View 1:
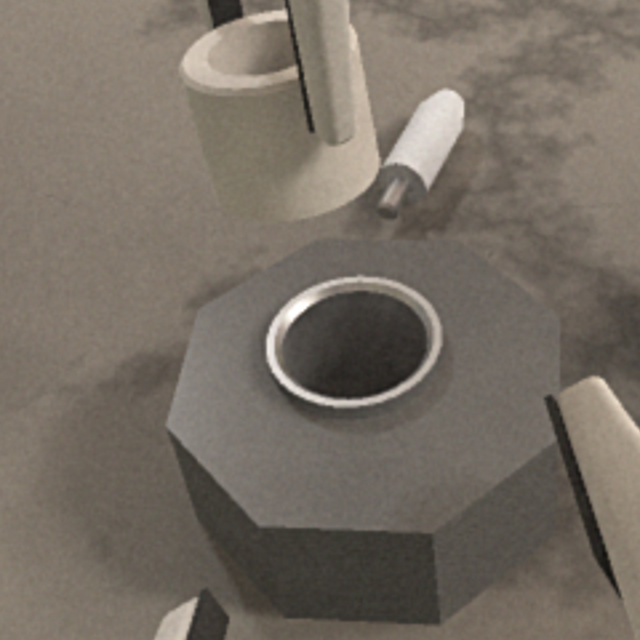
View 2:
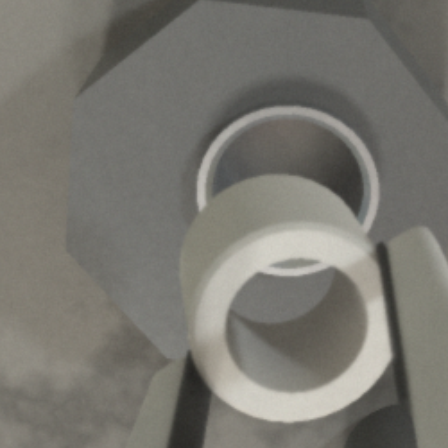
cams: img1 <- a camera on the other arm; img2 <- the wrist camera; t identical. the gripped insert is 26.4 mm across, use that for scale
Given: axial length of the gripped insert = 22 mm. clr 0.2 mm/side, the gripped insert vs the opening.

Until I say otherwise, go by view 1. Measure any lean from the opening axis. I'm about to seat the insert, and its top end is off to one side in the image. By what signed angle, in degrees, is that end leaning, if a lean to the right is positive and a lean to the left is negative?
-3°

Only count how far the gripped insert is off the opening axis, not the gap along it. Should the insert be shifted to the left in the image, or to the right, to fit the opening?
It should be shifted to the right.

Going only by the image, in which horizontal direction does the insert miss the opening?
Leftward

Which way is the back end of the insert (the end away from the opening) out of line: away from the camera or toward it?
Away from the camera

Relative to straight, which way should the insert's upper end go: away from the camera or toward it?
Its upper end should go toward the camera.

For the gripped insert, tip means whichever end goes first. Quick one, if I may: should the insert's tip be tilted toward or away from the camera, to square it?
Away

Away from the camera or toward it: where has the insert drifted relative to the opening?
Toward it
